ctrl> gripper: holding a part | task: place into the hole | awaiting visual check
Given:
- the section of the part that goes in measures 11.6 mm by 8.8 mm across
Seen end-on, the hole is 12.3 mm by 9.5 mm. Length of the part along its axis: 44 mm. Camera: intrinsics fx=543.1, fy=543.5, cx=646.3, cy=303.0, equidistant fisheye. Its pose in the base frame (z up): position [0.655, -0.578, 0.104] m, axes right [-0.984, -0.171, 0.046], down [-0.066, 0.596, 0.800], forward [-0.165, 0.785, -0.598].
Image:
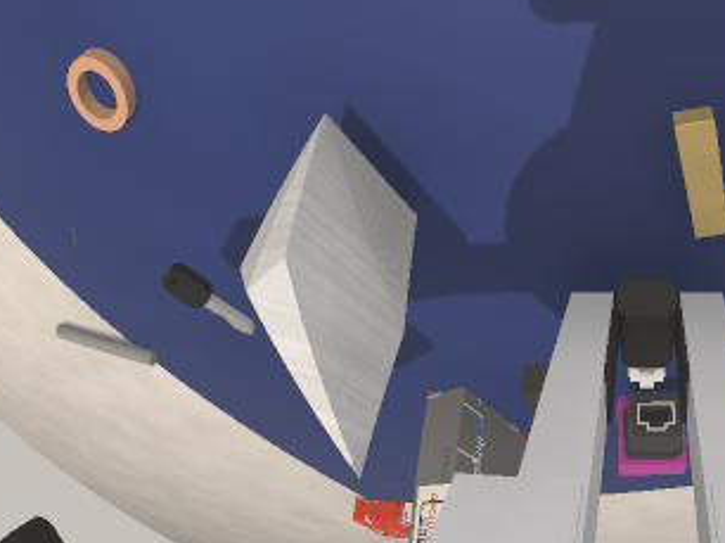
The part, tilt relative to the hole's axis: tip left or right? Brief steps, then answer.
Tip at (646, 374)
30 mm back along its center line: (646, 325)
If it were straight, that would be at (653, 325)
The difference has a component of 6.4 px left
At about 3.32 px/mm, that's 6.4 / 3.32 = 1.9 mm
Its rear end leans asin(1.9 / 30) = 4° that way, so its tip points right
=> Right
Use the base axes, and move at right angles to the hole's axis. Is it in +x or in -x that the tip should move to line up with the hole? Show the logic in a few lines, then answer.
Move right ≈ 5.6 mm, along [-0.98, -0.10, 0.19]
Move away from the camera ≈ -4.9 mm, along [-0.19, -0.02, -0.98]
x: 5.6 × -0.98 + -4.9 × -0.19 = -4.6 mm
=> -x
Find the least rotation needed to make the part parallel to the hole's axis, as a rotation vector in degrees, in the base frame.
[1, 0, -4]
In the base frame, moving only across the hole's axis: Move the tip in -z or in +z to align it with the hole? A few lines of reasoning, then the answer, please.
Move right ≈ 5.6 mm, along [-0.98, -0.10, 0.19]
Move away from the camera ≈ -4.9 mm, along [-0.19, -0.02, -0.98]
z: 5.6 × 0.19 + -4.9 × -0.98 = 5.9 mm
=> +z
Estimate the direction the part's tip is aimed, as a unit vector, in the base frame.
[-0.17, 0.99, -0.01]
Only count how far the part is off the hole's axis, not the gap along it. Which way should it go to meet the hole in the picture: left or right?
Right
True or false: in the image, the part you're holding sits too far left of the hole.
True
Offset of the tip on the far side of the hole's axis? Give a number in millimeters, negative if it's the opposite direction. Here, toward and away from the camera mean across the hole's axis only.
+4.9
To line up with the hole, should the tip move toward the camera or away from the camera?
Toward
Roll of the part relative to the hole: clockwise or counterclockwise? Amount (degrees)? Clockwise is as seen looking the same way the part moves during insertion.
Clockwise, 3°
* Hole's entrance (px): (656, 413)
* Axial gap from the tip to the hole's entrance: 19.6 mm
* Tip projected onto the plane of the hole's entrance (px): (643, 399)
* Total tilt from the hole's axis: 4°
